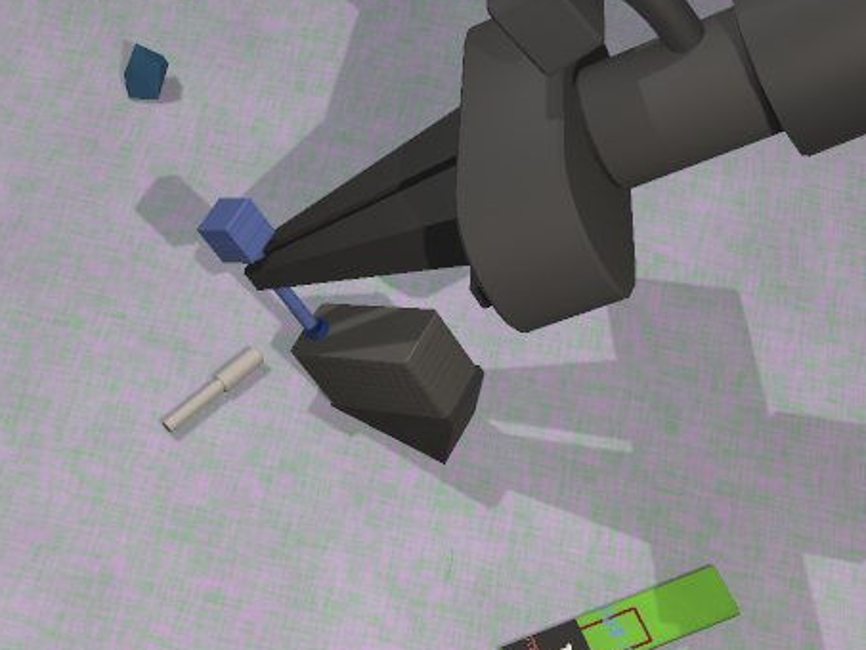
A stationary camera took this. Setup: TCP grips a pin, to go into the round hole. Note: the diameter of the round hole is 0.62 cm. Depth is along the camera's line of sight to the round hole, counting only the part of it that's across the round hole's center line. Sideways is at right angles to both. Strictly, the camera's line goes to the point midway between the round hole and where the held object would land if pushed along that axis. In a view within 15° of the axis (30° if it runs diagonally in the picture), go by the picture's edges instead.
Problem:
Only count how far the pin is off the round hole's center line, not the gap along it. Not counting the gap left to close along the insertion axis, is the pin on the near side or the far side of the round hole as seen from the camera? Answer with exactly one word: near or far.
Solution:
far
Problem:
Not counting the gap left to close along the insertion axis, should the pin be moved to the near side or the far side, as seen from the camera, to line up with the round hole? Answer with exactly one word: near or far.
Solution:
near
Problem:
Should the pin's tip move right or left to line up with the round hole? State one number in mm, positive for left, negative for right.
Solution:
-1.1
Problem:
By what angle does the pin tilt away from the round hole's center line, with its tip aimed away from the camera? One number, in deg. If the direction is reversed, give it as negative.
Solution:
0.0
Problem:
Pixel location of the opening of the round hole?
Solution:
(315, 326)
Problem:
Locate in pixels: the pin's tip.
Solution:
(311, 325)
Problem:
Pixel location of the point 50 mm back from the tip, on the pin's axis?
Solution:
(244, 241)
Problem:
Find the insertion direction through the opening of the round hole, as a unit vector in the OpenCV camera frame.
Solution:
[0.52, 0.66, 0.55]
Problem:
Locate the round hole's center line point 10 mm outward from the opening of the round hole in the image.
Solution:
(302, 310)
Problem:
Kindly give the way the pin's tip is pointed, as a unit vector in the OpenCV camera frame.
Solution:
[0.52, 0.66, 0.55]
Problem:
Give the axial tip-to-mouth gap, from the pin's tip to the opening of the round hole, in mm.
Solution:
0.1 mm
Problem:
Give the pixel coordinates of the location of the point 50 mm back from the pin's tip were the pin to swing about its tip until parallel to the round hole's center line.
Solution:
(244, 241)
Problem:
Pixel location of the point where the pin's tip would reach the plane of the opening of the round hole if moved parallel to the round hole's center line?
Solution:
(311, 326)
